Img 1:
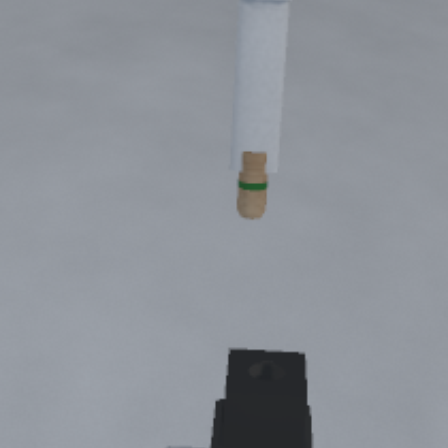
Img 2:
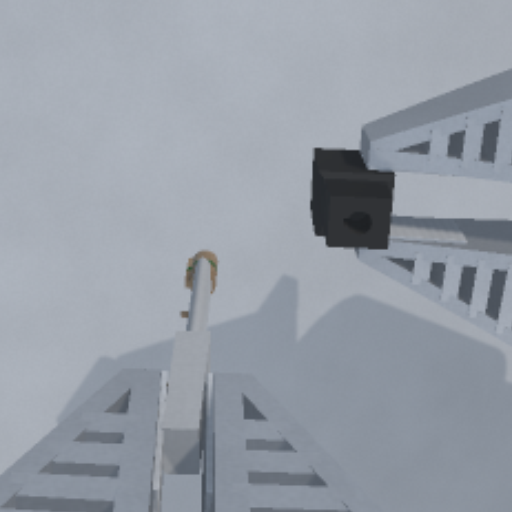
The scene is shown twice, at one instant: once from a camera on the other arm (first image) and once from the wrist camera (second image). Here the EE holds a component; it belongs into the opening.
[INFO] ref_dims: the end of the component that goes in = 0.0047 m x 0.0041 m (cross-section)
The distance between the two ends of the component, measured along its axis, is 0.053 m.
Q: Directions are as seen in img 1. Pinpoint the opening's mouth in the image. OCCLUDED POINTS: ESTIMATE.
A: [266, 371]

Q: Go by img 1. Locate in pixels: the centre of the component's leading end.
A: [250, 215]

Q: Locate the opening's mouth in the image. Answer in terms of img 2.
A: [359, 223]

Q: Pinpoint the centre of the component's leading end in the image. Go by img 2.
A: [205, 259]

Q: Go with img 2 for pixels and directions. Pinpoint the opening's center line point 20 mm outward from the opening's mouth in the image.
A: [373, 271]

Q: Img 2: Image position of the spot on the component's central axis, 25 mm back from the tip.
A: [196, 332]

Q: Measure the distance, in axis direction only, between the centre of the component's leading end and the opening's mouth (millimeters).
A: 11

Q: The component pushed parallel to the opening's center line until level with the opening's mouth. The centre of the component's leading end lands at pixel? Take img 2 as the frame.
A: [208, 234]

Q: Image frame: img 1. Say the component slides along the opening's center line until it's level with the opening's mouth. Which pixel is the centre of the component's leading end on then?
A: [246, 283]

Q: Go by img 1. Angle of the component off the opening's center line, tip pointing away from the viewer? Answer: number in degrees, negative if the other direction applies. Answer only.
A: 0

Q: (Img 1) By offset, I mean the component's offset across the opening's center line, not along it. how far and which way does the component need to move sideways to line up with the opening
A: 3 mm right

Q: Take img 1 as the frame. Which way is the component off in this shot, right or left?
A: It's off to the left.

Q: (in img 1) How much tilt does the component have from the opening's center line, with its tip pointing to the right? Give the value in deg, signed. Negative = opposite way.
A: 0

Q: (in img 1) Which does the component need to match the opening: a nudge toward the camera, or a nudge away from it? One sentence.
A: It needs a nudge toward the camera.

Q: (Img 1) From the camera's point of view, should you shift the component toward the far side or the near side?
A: The near side

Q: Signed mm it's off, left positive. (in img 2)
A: 26 mm

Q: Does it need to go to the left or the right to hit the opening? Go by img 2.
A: right

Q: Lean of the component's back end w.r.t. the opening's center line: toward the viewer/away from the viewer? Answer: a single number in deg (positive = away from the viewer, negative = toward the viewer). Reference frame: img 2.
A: 0
